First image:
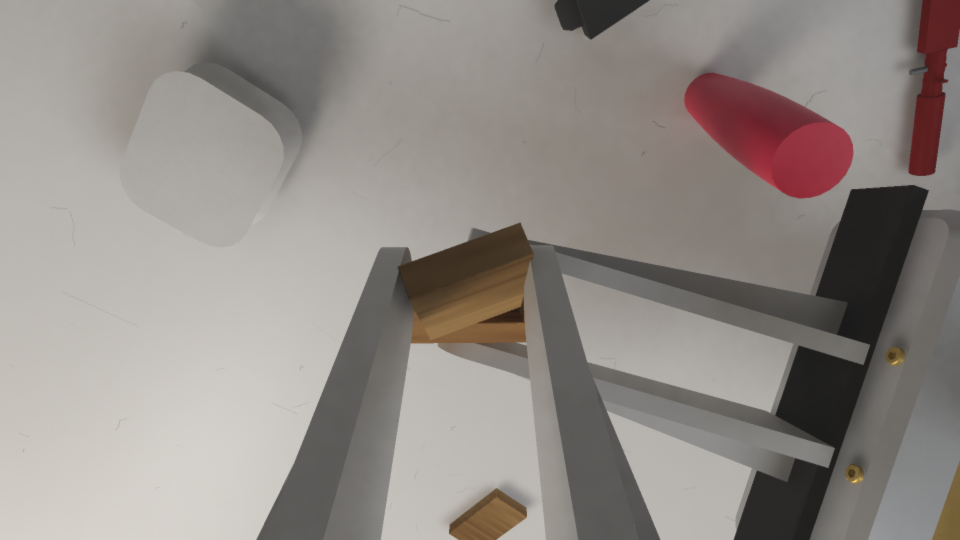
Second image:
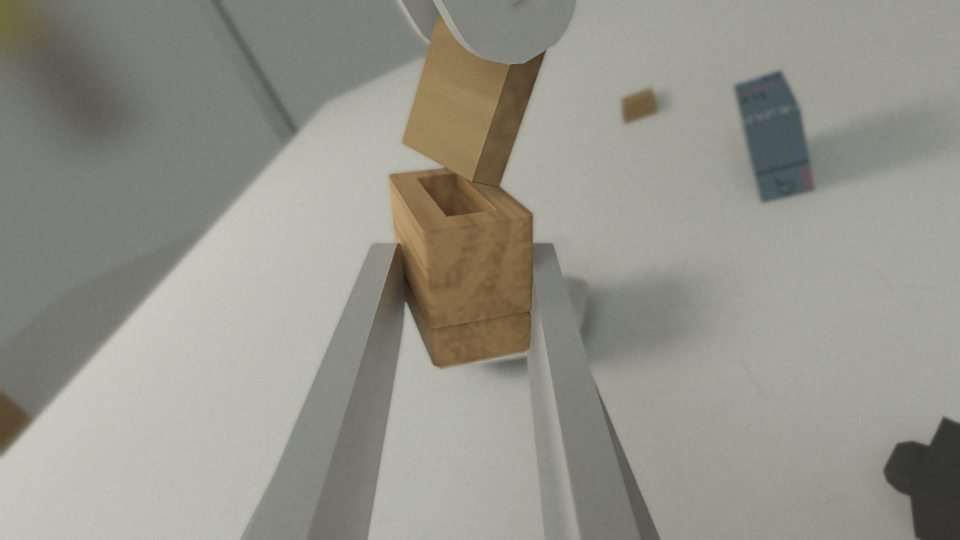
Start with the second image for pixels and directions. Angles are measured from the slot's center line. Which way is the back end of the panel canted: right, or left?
It's canted right.

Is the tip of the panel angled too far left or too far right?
Too far left

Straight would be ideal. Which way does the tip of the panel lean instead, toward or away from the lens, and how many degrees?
Toward the lens, 6°

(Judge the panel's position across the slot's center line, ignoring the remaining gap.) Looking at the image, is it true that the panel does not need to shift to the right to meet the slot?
No

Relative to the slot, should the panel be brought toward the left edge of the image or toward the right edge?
It should be brought toward the right edge.
